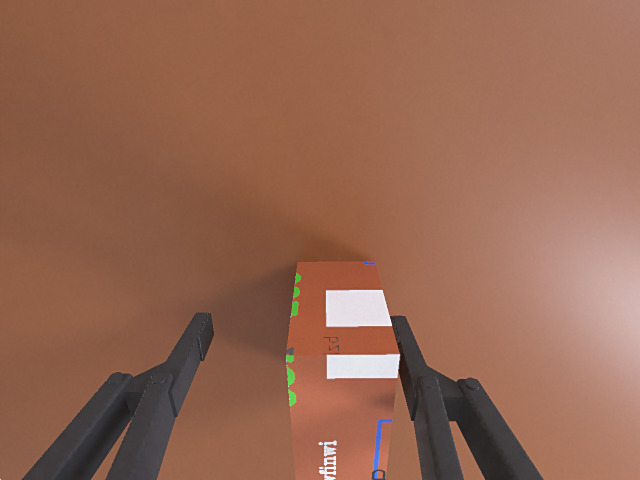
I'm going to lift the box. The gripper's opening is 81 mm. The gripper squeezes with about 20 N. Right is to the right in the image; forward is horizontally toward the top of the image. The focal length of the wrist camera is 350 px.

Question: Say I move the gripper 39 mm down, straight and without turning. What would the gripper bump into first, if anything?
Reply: The table
